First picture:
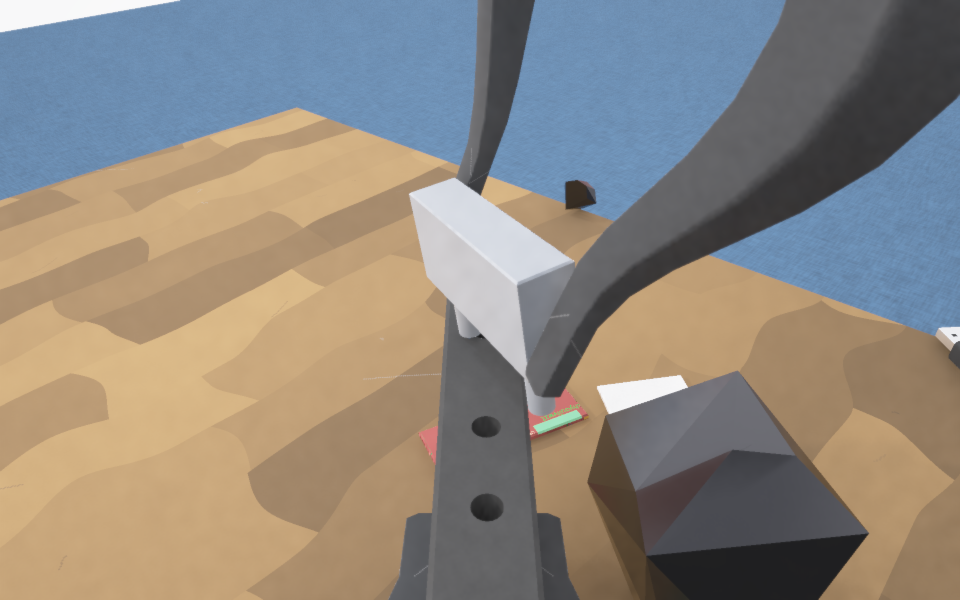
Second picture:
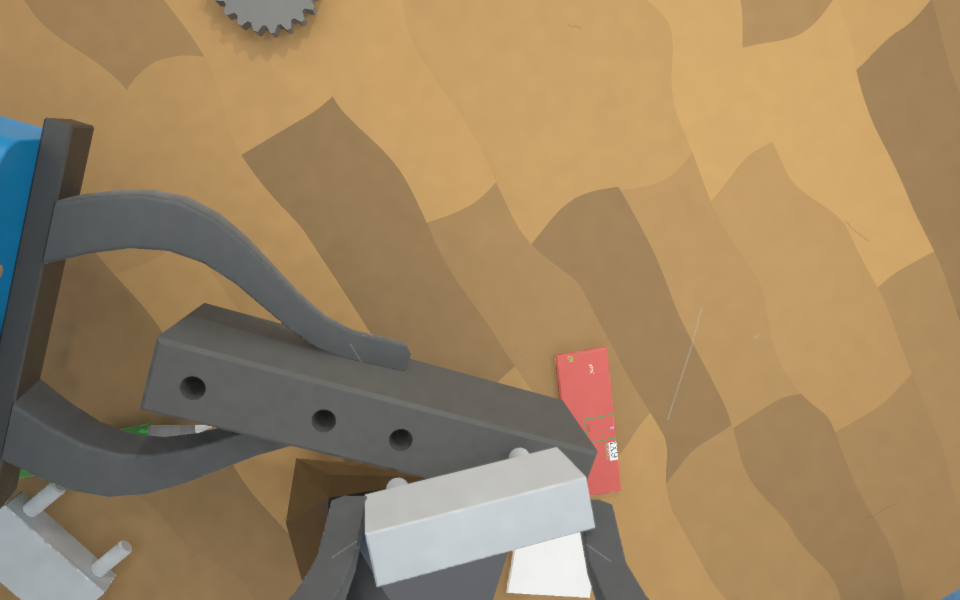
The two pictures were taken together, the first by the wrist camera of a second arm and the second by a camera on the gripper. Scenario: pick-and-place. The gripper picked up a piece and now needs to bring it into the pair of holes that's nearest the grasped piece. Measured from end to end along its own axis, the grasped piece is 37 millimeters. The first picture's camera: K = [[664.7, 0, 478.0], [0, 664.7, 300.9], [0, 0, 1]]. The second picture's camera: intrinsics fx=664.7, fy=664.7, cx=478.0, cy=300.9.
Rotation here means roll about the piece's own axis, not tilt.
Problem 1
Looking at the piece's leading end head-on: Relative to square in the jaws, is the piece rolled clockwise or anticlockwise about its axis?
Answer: clockwise
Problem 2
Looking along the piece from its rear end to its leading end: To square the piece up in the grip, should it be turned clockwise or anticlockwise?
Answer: clockwise
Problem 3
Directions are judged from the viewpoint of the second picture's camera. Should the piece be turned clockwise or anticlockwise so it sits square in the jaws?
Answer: clockwise
